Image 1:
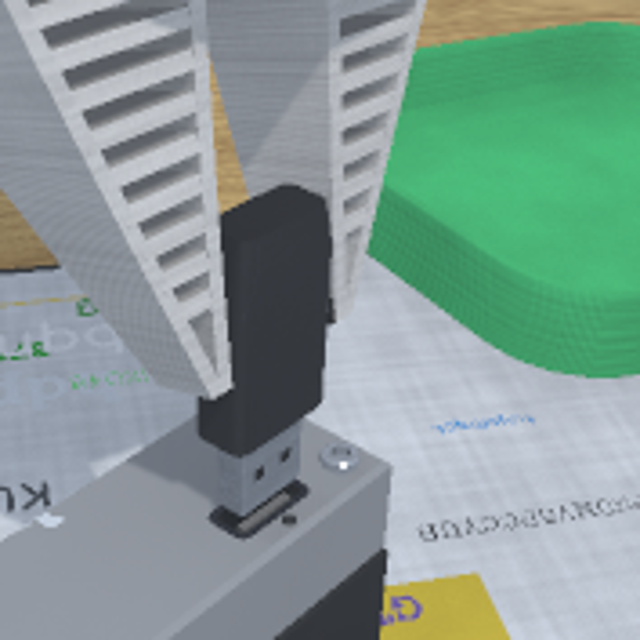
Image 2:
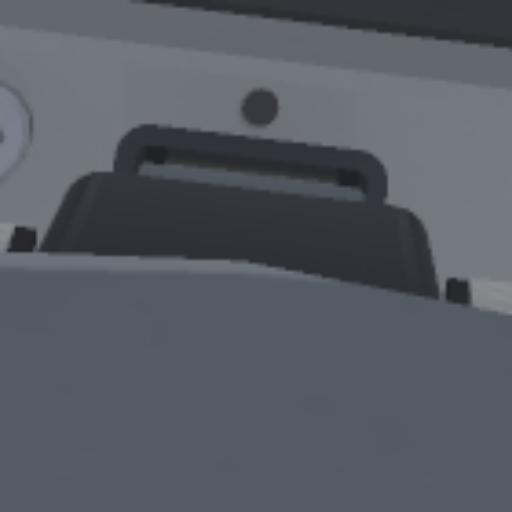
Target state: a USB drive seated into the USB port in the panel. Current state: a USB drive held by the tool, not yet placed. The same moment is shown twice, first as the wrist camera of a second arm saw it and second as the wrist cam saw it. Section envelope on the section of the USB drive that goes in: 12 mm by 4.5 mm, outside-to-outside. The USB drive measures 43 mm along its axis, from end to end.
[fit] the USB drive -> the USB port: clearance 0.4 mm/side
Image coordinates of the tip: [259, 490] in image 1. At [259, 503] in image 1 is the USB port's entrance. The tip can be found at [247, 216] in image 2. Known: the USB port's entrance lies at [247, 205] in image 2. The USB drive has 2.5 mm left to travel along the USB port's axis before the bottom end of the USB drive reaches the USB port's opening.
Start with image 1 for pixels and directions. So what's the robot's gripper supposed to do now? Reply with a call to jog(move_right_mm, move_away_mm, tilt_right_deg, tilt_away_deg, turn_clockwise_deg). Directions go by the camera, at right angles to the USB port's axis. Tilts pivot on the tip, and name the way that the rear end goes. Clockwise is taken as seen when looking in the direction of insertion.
jog(0.1, 0.0, 0, 0, 0)
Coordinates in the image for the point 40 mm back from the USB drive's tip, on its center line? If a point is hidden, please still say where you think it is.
[266, 230]
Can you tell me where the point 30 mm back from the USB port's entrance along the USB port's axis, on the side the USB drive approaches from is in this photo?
[264, 318]
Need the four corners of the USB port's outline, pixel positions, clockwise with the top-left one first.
[214, 517], [275, 474], [303, 490], [243, 535]
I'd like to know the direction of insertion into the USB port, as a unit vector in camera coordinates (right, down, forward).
[-0.13, 0.79, 0.60]
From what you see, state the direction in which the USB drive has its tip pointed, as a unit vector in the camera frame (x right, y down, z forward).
[-0.13, 0.79, 0.60]
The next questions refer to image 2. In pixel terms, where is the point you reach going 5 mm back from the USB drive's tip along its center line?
[244, 238]
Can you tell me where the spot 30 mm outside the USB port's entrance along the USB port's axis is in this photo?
[226, 363]
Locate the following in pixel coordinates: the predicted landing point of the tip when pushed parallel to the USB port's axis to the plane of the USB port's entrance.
[248, 206]
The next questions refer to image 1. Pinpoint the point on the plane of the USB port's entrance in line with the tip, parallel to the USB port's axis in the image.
[259, 503]
